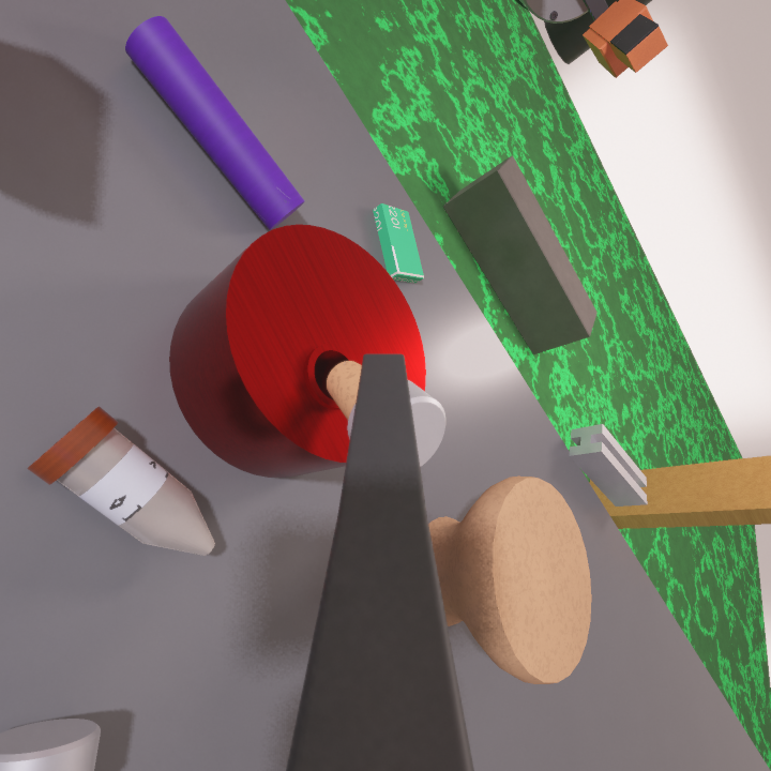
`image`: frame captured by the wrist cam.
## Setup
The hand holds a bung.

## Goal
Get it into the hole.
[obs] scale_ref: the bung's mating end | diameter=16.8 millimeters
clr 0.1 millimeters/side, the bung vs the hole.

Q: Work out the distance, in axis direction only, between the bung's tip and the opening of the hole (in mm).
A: 6.0 mm

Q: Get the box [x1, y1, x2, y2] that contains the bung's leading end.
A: [326, 360, 363, 398]

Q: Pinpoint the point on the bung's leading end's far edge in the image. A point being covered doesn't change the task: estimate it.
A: (363, 376)

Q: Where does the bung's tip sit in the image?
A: (345, 379)

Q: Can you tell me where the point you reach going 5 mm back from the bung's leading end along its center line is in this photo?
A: (352, 386)

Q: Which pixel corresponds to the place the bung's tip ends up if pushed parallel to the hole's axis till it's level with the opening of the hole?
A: (333, 384)

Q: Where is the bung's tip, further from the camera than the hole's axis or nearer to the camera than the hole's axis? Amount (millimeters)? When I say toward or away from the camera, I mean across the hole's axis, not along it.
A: Nearer, 2.5 mm

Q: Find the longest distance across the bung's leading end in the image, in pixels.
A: 41 px

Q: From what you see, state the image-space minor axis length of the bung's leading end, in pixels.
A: 32 px

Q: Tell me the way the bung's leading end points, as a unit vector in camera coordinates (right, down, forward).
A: [-0.53, -0.43, 0.73]

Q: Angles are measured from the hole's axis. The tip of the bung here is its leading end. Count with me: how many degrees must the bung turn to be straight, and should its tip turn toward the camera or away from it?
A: 23.6 degrees, toward the camera.

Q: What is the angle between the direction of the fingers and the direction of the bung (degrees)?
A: 31.8 degrees

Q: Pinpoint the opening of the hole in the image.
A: (336, 375)

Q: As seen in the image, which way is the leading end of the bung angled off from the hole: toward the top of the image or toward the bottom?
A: top
